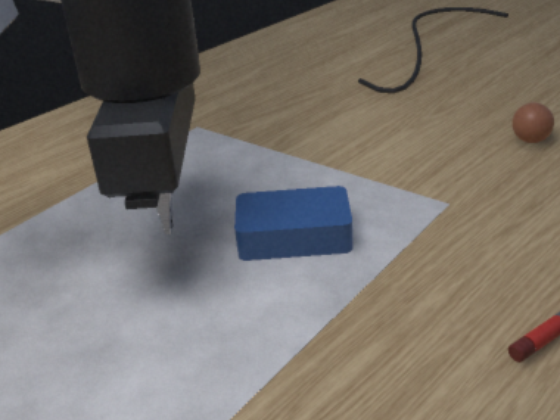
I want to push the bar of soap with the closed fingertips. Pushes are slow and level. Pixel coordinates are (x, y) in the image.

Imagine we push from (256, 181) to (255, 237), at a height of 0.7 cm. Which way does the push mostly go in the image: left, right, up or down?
down

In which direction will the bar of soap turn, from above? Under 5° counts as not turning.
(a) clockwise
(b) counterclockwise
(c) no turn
b
